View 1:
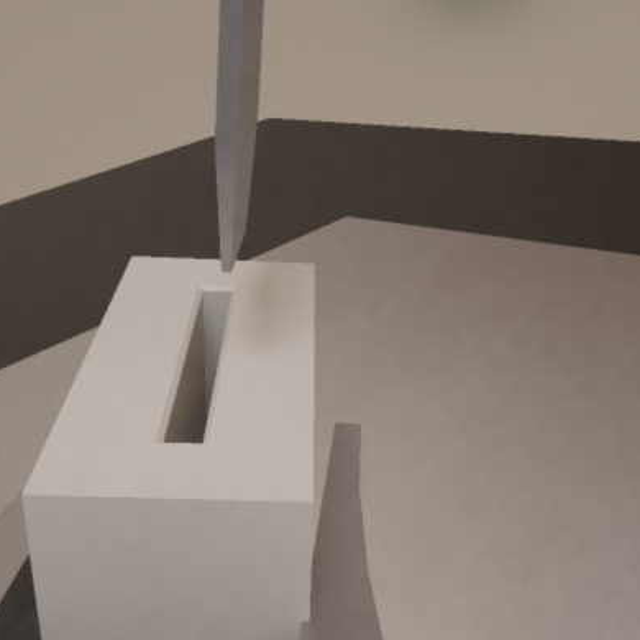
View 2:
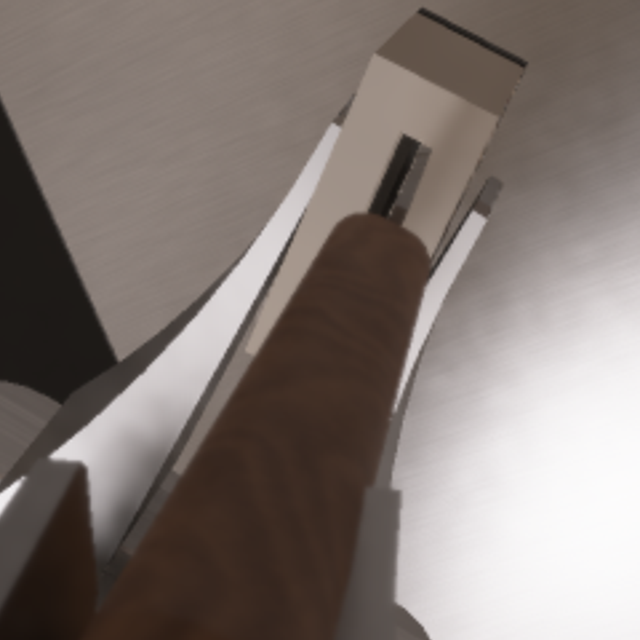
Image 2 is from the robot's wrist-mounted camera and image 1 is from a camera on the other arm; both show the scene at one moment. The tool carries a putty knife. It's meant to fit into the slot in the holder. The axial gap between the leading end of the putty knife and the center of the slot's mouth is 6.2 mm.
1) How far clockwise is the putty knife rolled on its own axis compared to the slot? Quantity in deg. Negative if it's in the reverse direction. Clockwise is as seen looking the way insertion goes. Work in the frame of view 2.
0.2
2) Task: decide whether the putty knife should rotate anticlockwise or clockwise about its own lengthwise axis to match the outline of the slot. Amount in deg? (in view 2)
anticlockwise, 0.2°
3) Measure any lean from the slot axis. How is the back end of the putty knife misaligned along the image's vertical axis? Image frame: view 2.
Tilted up
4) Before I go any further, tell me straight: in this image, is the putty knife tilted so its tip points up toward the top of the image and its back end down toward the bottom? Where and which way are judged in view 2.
No
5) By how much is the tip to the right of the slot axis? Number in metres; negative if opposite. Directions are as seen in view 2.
0.003
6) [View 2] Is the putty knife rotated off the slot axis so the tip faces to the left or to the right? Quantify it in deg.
left, 5.6°
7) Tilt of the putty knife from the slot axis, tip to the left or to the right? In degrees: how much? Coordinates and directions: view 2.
left, 5.6°
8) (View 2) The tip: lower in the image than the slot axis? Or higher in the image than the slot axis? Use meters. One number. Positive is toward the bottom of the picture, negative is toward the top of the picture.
-0.002
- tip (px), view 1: (234, 249)
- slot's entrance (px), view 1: (202, 351)
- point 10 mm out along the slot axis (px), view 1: (198, 204)
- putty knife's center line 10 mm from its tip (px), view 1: (241, 90)
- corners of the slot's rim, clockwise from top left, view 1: (202, 286), (232, 287), (202, 440), (162, 439)
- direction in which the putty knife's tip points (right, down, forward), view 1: [-0.09, 0.91, 0.40]
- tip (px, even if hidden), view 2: (383, 239)
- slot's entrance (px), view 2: (366, 239)
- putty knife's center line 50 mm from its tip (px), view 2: (337, 345)
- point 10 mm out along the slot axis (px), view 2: (349, 263)
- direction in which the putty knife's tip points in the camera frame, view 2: [0.05, -0.37, 0.93]
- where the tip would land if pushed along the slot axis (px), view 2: (392, 224)
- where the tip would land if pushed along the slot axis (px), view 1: (235, 335)
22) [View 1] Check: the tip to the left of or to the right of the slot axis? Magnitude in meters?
right, 0.002 m
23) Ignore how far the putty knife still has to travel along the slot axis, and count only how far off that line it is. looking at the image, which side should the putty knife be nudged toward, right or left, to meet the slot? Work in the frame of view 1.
left
